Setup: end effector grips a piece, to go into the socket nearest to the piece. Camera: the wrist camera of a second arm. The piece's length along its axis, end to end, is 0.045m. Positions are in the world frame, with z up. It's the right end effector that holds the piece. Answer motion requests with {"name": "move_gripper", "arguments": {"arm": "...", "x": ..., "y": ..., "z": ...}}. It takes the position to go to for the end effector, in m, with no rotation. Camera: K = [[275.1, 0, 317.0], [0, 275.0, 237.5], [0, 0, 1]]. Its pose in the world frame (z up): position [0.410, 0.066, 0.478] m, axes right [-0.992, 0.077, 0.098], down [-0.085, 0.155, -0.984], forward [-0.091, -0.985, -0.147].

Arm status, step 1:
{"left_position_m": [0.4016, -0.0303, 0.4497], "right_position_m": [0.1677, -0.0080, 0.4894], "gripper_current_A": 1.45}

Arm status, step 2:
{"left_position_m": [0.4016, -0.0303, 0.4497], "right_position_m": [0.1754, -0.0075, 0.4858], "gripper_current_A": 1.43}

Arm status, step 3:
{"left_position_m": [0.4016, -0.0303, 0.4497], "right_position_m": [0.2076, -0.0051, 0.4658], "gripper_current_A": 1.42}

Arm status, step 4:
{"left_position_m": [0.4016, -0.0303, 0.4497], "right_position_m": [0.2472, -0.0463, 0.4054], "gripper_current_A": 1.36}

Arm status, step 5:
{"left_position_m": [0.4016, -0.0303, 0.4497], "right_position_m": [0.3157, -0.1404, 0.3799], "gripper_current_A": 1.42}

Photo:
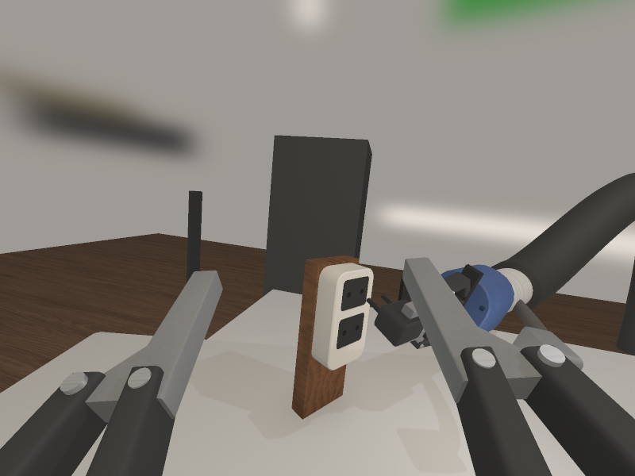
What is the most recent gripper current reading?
1.42 A
